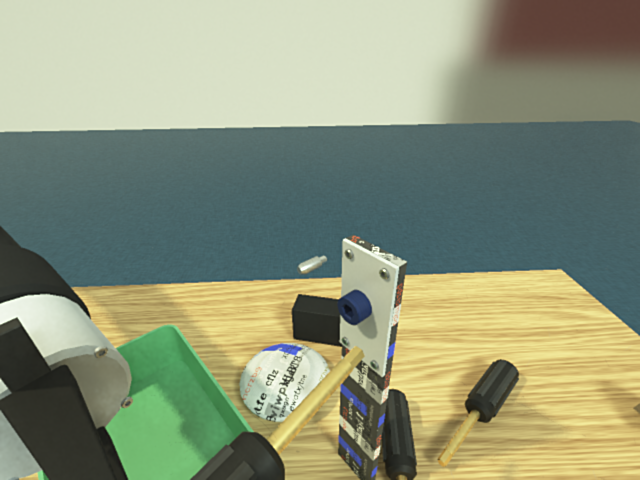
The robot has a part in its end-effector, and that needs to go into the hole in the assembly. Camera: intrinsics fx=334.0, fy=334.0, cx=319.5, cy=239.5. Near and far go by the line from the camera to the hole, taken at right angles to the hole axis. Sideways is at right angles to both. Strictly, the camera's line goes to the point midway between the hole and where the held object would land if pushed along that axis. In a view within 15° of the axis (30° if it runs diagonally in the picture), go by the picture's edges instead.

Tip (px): (359, 351)
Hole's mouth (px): (347, 311)
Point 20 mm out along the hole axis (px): (317, 330)
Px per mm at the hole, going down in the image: 2.0
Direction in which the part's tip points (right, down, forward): [0.64, -0.40, 0.65]
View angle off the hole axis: 57°
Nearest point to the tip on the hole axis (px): (335, 319)
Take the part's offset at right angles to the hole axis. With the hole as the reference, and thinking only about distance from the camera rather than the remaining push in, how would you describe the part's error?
Closer to the camera than the target
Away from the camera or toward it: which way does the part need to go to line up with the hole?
away
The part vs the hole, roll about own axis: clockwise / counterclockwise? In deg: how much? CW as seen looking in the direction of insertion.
Can't tell exactly from this view: probably between 8° clockwise and 22° counterclockwise. I'd look again from closer, or from another side.
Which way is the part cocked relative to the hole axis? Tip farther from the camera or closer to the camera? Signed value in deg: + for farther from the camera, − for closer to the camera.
+4
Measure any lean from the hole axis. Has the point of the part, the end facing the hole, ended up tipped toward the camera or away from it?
Away from it
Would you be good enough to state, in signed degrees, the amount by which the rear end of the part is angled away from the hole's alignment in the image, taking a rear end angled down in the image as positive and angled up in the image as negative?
+8°
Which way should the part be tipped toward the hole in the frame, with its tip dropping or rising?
dropping
